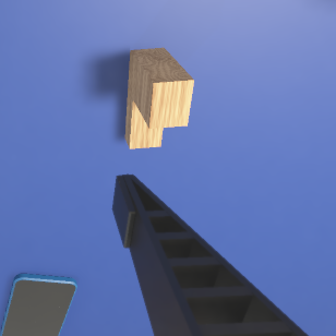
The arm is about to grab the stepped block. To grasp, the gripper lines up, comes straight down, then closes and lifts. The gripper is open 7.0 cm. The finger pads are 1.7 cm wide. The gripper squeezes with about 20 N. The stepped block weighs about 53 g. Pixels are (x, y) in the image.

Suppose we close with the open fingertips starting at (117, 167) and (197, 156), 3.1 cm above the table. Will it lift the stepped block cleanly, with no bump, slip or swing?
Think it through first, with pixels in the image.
Way in: clear.
Between the pads: nothing. They close 1.5 cm short of it.
Answer: No
